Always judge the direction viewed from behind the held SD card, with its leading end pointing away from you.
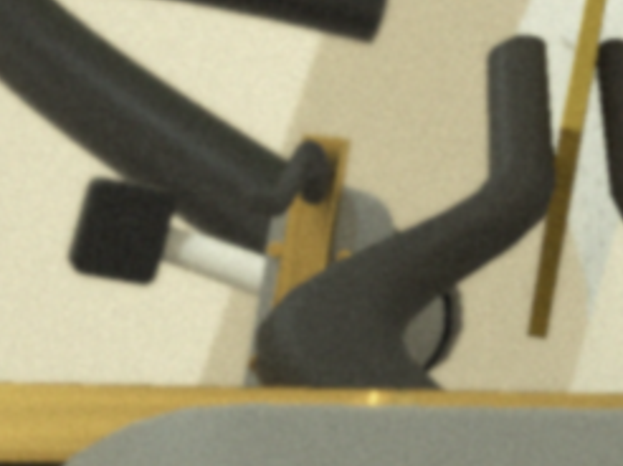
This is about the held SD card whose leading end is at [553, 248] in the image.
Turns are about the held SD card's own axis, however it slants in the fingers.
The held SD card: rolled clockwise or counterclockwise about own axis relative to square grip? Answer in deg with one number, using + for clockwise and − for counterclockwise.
11.5

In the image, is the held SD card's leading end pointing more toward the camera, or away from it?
Away
